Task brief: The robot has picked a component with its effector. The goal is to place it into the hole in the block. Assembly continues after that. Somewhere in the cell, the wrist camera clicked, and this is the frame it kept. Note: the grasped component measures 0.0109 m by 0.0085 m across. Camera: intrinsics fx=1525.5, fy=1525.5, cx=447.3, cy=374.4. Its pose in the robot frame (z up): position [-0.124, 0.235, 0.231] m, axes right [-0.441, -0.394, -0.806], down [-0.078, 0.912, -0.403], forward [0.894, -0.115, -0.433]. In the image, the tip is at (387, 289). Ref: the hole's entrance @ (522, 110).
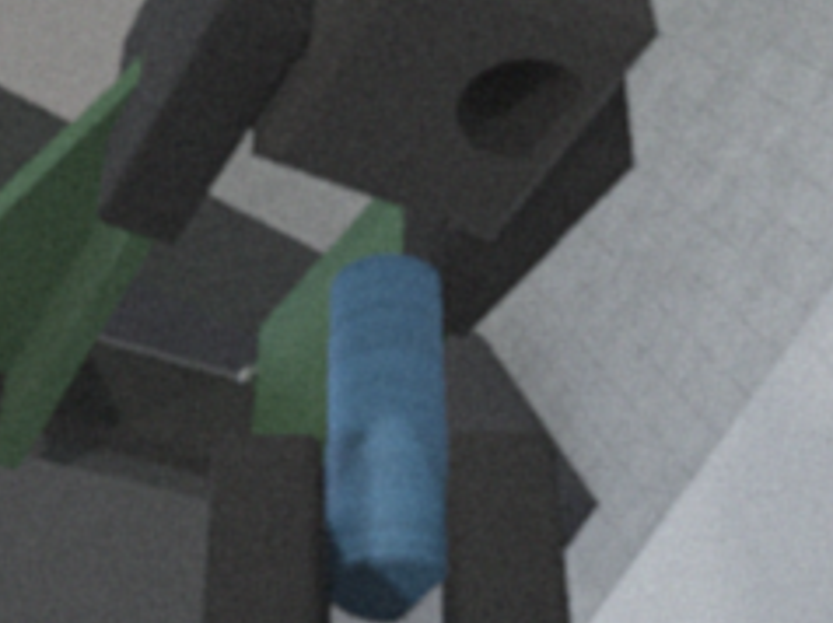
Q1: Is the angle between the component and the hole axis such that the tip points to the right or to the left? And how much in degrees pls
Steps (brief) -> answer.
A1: Tip at (387, 289)
30 mm back along its center line: (391, 559)
If it were straight, that would be at (398, 559)
The difference has a component of 6.5 px to the left
At about 12.02 px/mm, that's 6.5 / 12.02 = 0.5 mm
Its back end leans asin(0.5 / 30) = 1° that way, so its tip points to the right
Answer: right, 1 deg
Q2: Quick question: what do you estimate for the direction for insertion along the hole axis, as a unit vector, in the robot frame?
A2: [0.64, -0.76, 0.09]
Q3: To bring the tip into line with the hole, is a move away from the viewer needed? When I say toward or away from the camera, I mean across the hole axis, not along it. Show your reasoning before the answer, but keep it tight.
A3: Tip at (387, 289), hole at (522, 110)
Gap along the axis ≈ 2.7 mm
Pushed straight in, it lands at (386, 268)
Its miss has a component of 146.6 px away from the viewer
Scale that way ≈ 7.77 px/mm
Offset = 146.6 / 7.77 = 18.9 mm
Answer: no
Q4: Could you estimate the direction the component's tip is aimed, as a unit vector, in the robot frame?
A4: [0.63, -0.77, 0.07]
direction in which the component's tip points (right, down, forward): [-0.04, -0.78, 0.62]
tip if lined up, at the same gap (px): (524, 131)
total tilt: 1 deg
